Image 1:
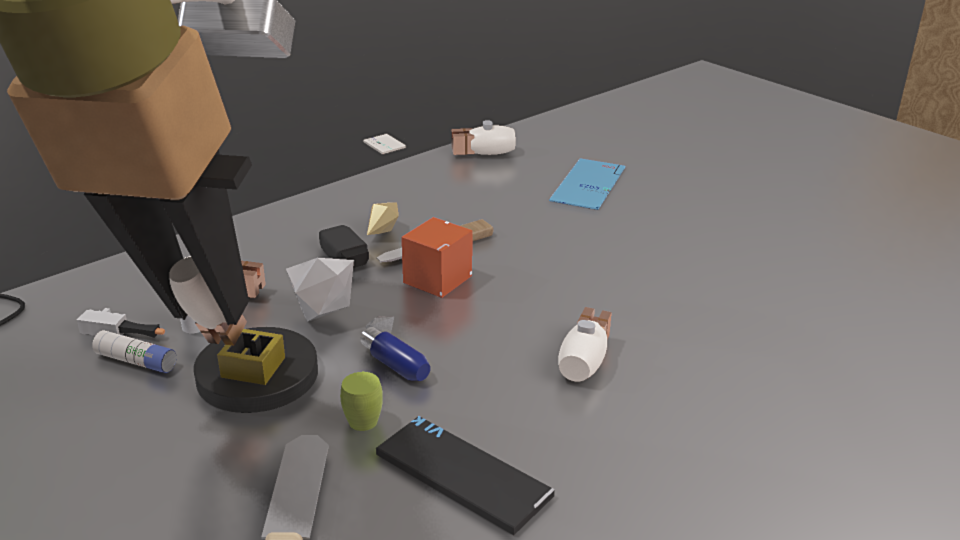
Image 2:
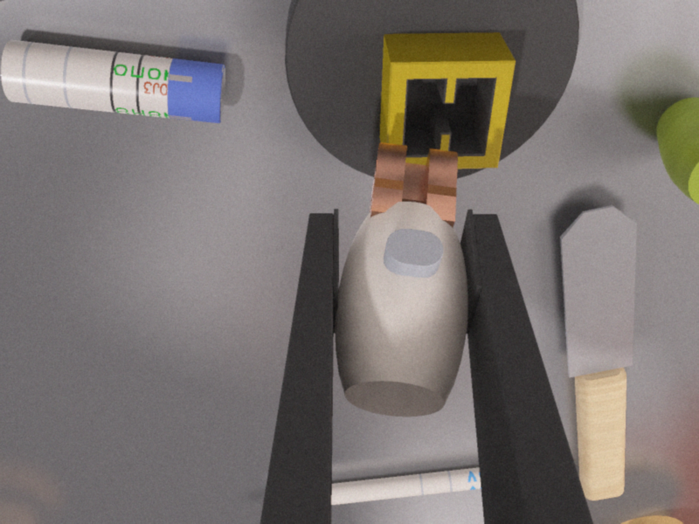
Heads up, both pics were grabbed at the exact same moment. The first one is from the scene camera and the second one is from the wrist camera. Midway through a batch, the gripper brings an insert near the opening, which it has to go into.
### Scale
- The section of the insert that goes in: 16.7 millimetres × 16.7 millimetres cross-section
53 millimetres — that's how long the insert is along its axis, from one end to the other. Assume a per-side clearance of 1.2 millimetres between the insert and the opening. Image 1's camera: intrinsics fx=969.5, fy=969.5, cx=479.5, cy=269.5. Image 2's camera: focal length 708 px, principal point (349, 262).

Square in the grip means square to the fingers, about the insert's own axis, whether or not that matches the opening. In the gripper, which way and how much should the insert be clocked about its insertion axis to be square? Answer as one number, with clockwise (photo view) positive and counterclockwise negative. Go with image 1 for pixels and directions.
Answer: -3°
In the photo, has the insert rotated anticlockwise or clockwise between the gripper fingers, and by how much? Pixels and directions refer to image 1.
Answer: It has rotated 3° clockwise between the fingers.
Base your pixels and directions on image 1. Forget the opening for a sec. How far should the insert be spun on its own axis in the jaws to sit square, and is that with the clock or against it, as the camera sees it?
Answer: 3 degrees against the clock
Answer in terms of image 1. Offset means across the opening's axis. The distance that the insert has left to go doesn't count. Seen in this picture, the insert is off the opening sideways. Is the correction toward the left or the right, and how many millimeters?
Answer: Toward the right, 10.9 mm
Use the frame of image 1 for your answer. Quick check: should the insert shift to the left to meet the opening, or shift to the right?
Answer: It should shift to the right.
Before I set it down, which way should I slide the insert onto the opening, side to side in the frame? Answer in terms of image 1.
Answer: Right
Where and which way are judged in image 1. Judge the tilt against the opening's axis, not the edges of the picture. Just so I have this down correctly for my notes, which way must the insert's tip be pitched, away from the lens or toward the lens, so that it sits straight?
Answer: Toward
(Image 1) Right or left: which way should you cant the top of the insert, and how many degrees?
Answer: Right, 18 degrees
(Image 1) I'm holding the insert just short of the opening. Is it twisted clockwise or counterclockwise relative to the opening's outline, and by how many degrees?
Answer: Clockwise, 4 degrees.
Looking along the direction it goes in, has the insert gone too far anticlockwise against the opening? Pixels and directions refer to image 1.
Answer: No
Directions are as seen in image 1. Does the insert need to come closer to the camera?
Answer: No.
